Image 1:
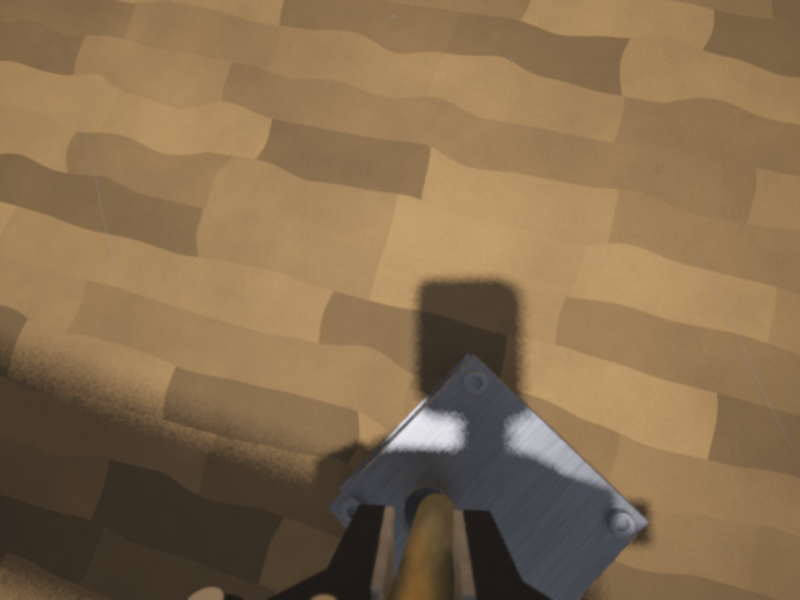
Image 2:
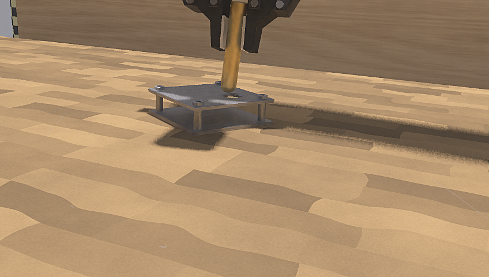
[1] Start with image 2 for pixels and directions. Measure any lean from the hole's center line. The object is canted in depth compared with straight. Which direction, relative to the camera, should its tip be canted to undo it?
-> Toward the camera
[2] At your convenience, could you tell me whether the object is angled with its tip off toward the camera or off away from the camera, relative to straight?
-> Away
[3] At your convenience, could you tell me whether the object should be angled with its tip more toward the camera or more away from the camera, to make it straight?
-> Toward
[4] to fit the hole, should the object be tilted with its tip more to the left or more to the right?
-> right
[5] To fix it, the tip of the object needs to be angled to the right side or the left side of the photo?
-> It needs to be angled to the right side.
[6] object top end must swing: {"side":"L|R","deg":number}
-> {"side":"L","deg":5}
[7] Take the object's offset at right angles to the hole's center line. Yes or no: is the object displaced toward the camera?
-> Yes
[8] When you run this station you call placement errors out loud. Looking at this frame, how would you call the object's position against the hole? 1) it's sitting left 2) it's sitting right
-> 1
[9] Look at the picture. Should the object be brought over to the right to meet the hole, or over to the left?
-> right
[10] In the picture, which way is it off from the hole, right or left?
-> left
